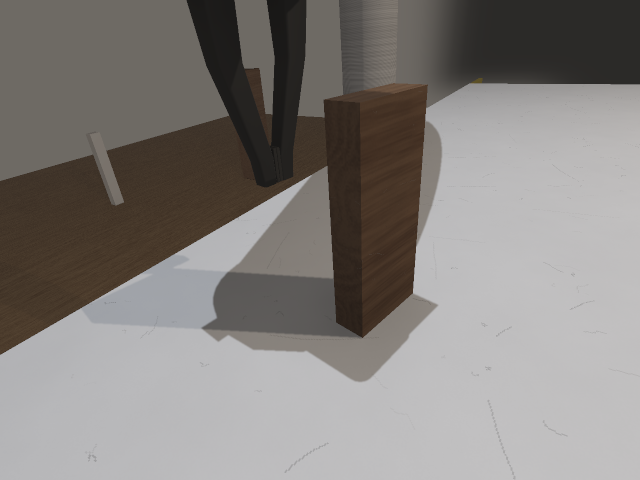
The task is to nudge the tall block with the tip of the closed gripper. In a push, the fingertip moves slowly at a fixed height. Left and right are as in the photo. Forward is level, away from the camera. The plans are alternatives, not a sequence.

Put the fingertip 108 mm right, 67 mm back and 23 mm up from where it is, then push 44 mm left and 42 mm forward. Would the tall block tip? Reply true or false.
true

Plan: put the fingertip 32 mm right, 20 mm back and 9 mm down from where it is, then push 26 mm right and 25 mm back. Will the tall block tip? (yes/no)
yes

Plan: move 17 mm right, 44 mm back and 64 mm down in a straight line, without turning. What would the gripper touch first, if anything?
The tall block

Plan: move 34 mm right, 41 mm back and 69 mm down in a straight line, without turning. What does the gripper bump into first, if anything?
The tall block

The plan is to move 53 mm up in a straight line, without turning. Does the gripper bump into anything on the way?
No.
